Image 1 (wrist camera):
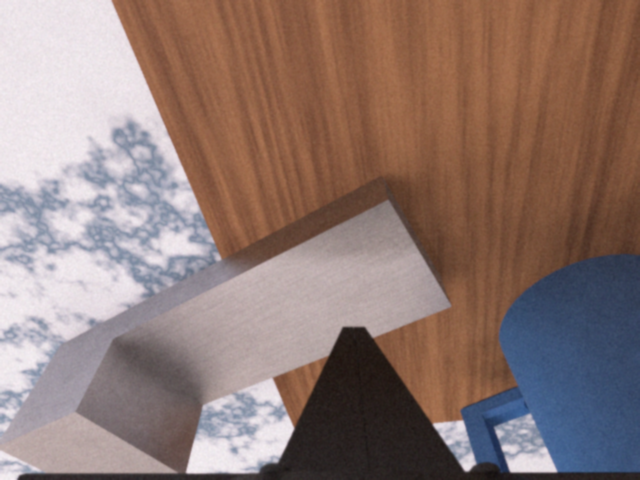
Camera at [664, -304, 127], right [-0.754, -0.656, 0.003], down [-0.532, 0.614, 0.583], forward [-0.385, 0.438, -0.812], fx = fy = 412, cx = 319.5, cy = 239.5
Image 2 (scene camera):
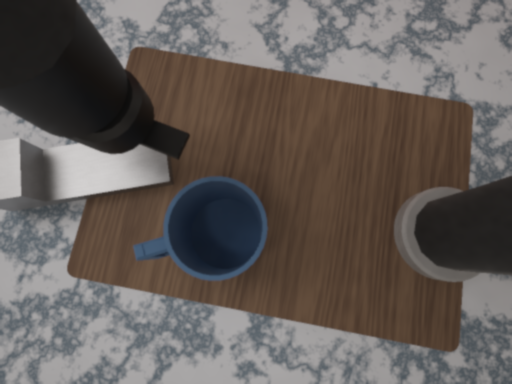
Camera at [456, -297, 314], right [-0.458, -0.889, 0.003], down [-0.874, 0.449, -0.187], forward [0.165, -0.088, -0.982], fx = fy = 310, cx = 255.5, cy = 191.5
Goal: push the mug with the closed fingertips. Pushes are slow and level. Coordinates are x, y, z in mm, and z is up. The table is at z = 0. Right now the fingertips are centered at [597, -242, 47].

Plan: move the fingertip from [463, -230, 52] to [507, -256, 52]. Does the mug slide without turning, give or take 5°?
No.
